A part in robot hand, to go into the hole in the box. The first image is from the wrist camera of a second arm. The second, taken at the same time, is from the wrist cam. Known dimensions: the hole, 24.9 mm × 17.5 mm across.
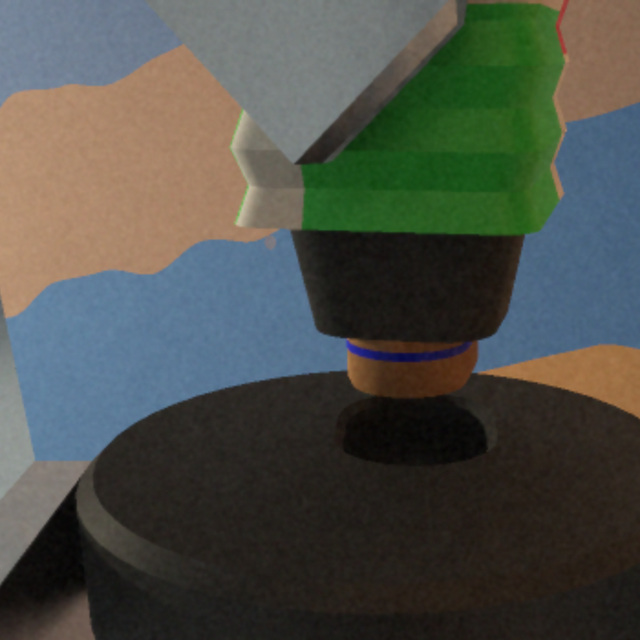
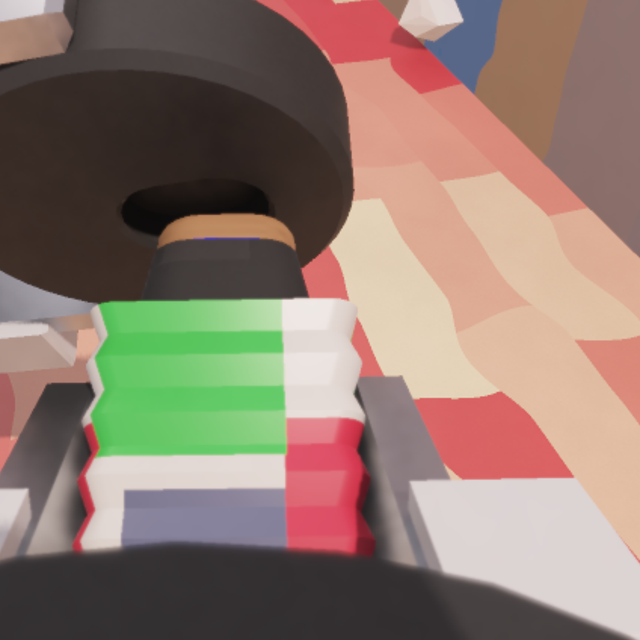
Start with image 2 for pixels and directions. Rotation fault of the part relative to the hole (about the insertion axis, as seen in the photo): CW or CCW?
CW

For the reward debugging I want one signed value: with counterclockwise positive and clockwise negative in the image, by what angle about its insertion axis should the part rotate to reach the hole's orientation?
12°

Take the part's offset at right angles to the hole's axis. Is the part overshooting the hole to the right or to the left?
right

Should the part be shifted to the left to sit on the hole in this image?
Yes

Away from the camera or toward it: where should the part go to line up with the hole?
Away from it
